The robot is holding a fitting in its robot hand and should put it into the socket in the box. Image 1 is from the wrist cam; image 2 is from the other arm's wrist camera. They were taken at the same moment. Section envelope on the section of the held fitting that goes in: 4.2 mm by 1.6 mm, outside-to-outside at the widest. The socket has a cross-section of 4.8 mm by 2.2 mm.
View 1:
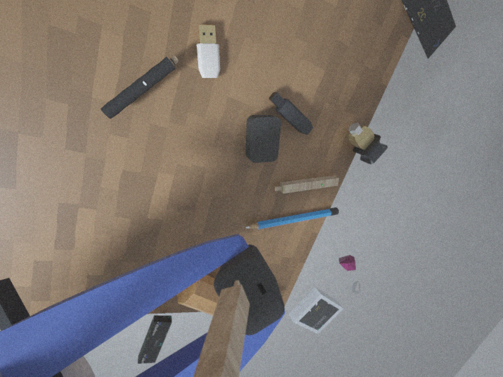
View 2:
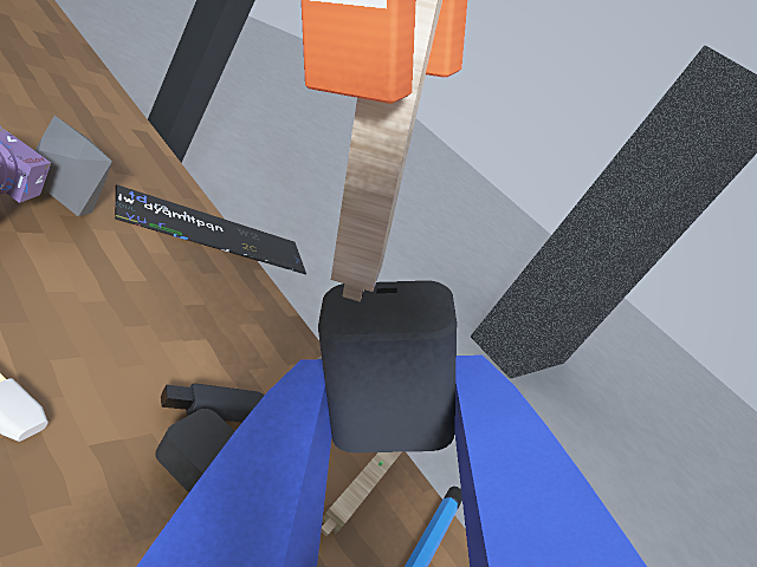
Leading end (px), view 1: (238, 284)
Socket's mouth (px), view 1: (261, 288)
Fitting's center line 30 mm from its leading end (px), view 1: (224, 344)
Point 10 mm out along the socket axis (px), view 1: (262, 297)
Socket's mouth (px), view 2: (386, 290)
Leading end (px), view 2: (352, 297)
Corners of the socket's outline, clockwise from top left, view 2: (376, 288), (396, 287), (396, 292), (376, 293)
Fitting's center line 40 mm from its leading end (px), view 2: (380, 145)
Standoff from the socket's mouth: 3.0 mm
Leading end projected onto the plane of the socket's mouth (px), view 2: (353, 308)
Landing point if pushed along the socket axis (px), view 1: (238, 282)
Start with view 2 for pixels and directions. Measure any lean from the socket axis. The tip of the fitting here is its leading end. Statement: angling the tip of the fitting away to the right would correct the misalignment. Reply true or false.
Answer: true
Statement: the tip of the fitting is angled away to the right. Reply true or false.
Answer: false
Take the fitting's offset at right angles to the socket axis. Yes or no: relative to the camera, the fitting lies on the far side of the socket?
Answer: No
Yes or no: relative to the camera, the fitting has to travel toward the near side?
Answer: No
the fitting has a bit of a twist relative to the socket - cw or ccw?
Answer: cw
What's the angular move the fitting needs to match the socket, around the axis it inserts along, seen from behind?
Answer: 12 degrees counterclockwise
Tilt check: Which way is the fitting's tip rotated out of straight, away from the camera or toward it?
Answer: The tip is rotated 15° away from the camera.
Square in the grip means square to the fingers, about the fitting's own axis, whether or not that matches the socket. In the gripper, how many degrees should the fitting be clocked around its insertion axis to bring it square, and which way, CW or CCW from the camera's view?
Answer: 19° CW
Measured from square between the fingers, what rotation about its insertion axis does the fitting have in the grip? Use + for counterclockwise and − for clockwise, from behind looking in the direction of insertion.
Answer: 19°
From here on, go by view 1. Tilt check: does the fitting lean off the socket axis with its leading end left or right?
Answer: Right
